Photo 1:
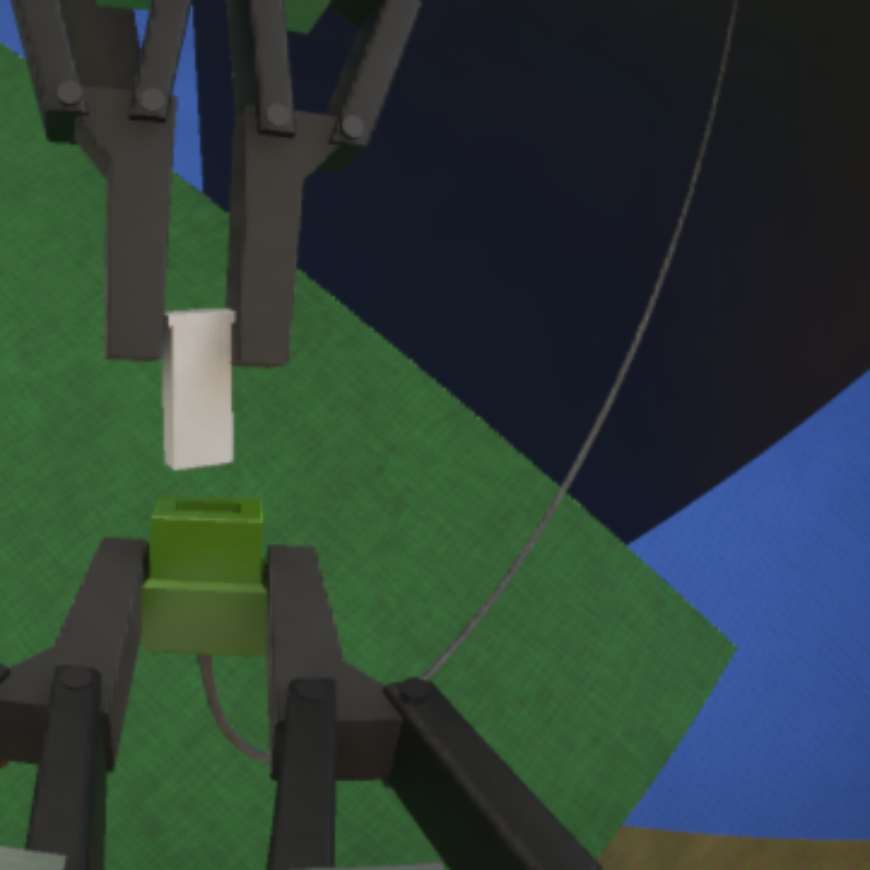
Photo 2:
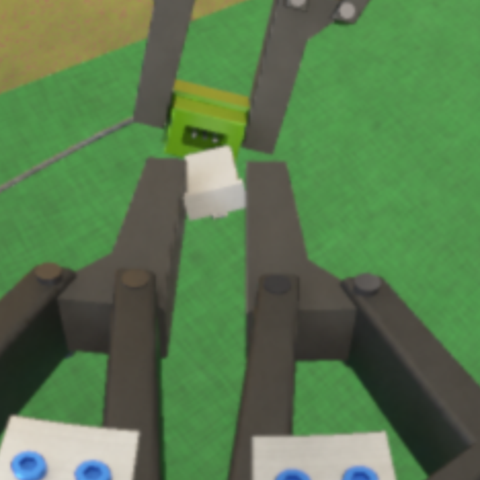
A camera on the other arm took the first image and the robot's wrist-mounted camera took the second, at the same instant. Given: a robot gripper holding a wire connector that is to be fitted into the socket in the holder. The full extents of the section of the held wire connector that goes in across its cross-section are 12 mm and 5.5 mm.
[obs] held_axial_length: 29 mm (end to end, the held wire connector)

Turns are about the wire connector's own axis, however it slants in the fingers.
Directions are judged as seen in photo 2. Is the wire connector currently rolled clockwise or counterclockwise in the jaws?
Counterclockwise
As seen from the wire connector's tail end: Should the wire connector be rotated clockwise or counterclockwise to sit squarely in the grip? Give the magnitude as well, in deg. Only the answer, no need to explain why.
Clockwise, 14 degrees
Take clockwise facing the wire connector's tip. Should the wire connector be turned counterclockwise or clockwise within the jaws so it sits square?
Counterclockwise
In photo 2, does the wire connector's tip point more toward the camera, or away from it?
Away
